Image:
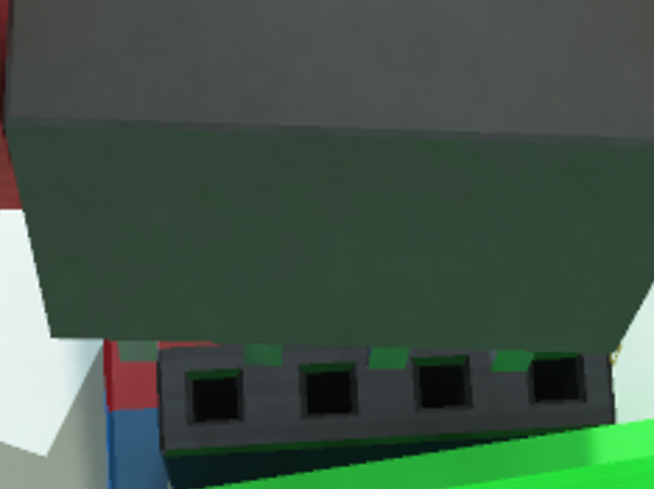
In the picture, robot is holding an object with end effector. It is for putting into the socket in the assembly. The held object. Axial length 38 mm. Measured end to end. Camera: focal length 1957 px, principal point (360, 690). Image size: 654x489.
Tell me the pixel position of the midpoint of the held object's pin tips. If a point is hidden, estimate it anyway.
(324, 349)
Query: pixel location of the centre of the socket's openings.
(385, 387)
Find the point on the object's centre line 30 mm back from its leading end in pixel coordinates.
(357, 130)
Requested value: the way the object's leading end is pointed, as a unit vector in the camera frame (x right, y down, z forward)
[-0.07, 0.19, 0.98]
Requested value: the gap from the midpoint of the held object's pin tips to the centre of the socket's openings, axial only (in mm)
10 mm
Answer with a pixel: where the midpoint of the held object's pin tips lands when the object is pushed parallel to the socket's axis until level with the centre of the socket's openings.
(327, 402)
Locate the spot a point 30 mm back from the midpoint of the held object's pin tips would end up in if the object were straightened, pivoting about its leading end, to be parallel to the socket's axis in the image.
(313, 127)
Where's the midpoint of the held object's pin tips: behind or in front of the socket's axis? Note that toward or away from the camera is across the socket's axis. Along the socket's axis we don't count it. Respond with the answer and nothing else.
in front
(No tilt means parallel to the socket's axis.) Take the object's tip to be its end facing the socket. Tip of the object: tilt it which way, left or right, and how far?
4° to the right
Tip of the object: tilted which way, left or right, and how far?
4° to the left
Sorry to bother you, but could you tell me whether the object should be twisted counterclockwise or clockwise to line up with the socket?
Counterclockwise
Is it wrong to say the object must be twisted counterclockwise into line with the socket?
No
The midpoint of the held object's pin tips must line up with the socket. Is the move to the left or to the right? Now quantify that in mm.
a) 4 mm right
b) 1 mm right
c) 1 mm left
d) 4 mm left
a
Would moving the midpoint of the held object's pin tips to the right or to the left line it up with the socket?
right
